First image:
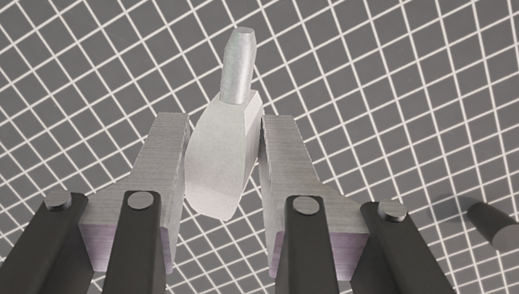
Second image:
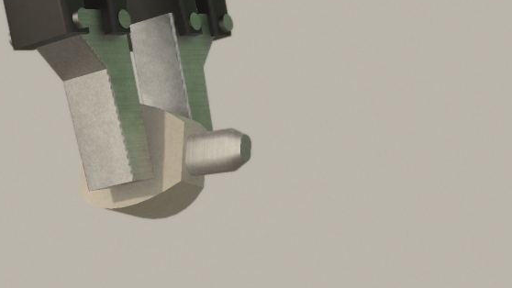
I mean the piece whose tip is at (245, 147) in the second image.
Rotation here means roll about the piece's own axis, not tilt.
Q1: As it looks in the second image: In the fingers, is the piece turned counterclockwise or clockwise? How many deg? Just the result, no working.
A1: Clockwise, 15.7°

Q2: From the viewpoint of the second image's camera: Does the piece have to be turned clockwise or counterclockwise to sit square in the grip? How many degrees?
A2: Counterclockwise, 15.7°

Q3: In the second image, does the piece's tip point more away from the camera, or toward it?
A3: Toward
